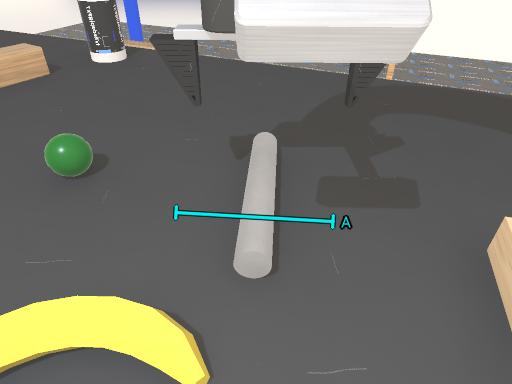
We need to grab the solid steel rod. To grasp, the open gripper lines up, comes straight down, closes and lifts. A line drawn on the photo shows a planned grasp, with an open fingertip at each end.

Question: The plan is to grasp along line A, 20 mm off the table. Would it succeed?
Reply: No

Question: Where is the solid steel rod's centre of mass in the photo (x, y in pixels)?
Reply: (260, 190)
